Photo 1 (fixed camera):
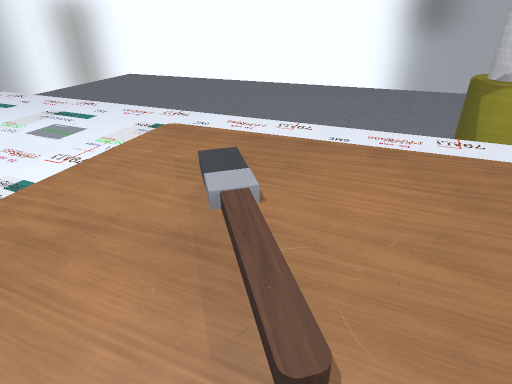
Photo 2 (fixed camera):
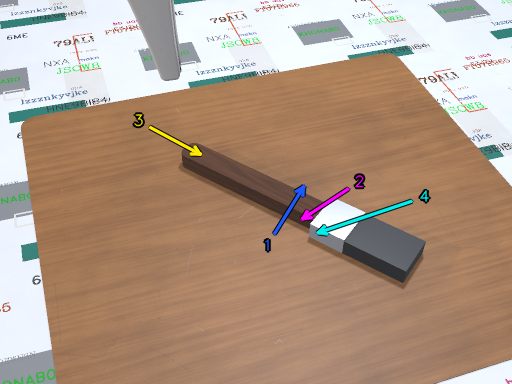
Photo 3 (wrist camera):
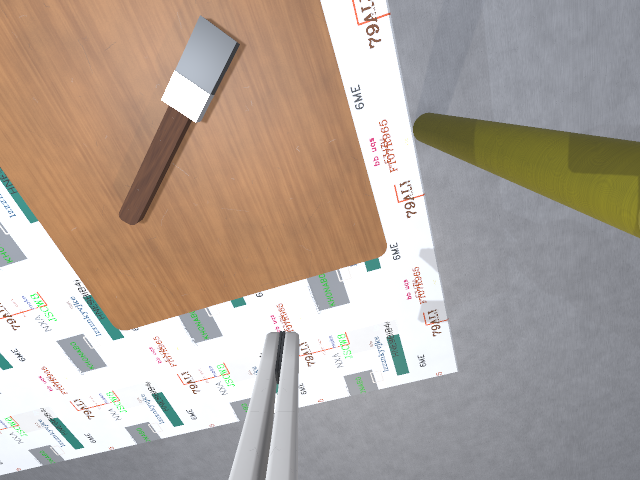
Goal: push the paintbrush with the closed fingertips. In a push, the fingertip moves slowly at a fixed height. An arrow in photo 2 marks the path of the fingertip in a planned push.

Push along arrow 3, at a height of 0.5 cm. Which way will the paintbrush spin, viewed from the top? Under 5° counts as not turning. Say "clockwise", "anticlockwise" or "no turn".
no turn
